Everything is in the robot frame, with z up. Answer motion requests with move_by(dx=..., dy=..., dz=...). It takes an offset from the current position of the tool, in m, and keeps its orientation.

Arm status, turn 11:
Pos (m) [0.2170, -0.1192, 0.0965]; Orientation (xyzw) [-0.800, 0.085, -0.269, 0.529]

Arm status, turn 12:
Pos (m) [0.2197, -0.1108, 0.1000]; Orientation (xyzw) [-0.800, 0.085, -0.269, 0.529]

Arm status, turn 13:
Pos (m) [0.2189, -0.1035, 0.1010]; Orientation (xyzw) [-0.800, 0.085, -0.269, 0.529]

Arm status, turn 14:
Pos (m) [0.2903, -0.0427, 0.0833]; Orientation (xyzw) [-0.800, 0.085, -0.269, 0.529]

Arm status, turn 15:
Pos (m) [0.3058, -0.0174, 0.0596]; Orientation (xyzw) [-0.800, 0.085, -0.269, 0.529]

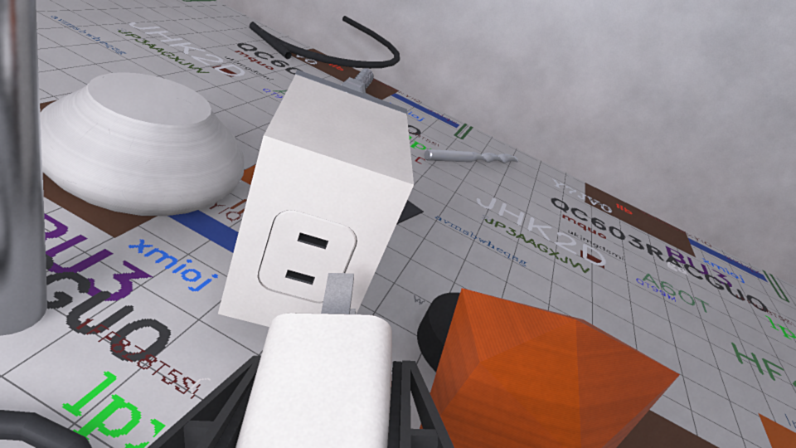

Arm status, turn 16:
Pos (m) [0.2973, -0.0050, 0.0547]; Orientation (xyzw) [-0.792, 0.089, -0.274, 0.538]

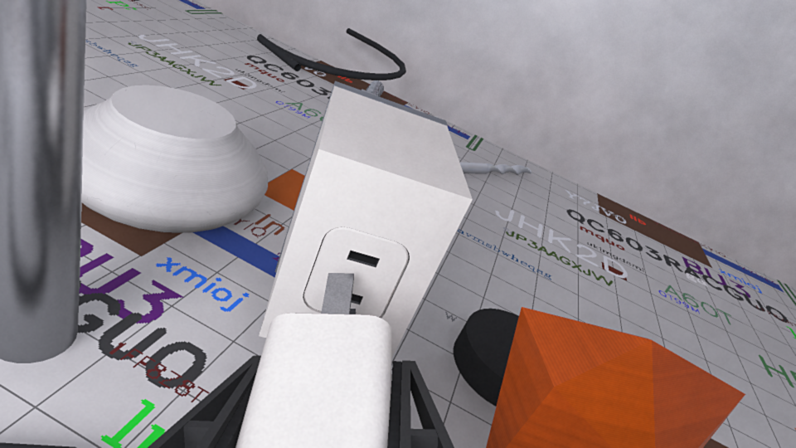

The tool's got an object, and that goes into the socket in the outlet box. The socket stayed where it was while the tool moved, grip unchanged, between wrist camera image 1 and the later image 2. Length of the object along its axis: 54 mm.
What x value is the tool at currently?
0.2973 m
